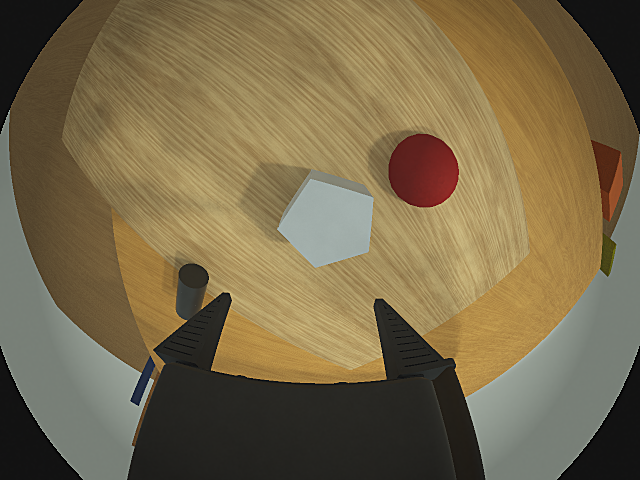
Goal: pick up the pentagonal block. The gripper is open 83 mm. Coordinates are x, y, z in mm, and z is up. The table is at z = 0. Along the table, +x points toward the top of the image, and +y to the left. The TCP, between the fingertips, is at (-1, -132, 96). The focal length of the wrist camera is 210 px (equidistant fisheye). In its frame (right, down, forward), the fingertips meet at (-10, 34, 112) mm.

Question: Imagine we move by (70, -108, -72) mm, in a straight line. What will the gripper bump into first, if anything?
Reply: Nothing

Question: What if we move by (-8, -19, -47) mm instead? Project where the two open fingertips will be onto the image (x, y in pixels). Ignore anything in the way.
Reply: (275, 260) and (383, 263)

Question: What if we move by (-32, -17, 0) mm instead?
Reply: (267, 330) and (389, 331)

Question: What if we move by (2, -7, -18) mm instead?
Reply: (248, 275) and (380, 279)

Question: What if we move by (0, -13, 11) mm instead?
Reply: (246, 312) and (399, 314)
